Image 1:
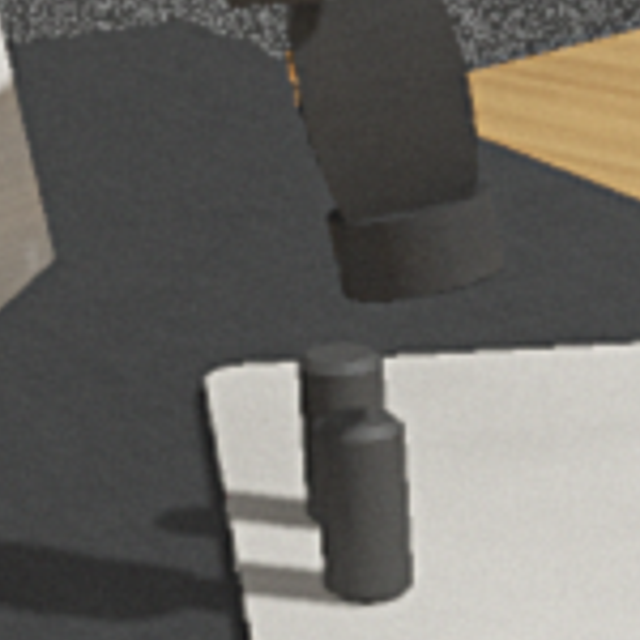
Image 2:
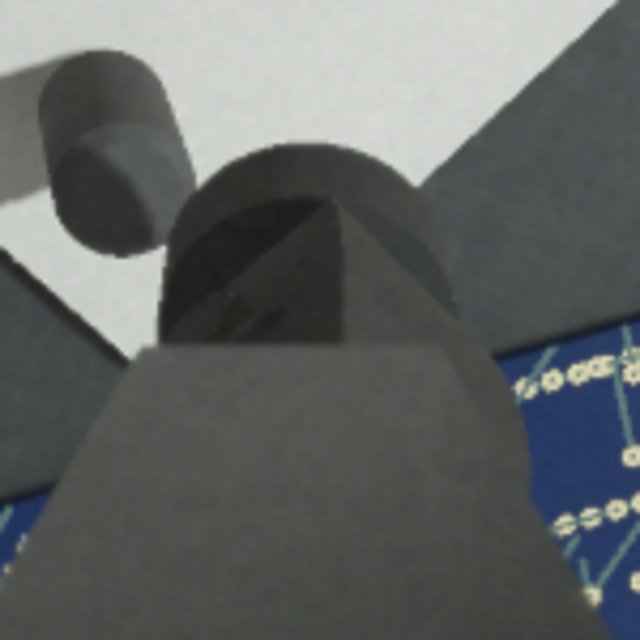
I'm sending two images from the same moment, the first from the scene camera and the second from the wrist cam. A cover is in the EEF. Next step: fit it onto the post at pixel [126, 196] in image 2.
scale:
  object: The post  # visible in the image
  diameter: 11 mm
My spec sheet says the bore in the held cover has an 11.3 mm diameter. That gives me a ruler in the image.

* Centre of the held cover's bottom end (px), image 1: (424, 279)
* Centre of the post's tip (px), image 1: (358, 417)
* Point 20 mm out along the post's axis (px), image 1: (348, 255)
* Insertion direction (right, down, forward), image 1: [0.08, 0.99, 0.11]
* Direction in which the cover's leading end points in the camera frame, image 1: [0.22, 0.97, 0.03]
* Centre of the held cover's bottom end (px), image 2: (306, 271)
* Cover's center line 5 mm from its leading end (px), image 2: (307, 303)
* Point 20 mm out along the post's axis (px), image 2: (154, 299)
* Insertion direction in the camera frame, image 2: [-0.16, -0.35, 0.92]
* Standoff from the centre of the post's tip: 18.4 mm
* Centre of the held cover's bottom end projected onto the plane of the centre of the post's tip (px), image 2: (265, 180)
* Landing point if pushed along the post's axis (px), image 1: (432, 431)
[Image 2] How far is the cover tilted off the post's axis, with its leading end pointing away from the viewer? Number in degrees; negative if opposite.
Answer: 0
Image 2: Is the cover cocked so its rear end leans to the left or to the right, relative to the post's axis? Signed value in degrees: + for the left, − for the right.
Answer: 10
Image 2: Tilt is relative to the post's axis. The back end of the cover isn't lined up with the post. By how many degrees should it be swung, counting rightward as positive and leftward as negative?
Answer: +10°
